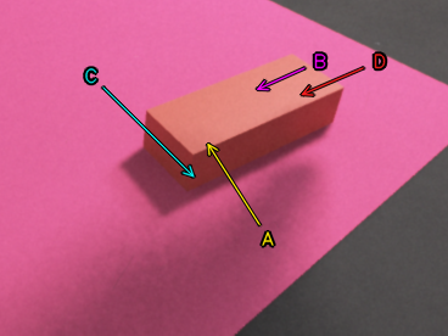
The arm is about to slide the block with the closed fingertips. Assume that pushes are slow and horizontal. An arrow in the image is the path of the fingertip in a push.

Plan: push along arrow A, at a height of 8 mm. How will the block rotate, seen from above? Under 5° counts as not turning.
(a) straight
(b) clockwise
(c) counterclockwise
b
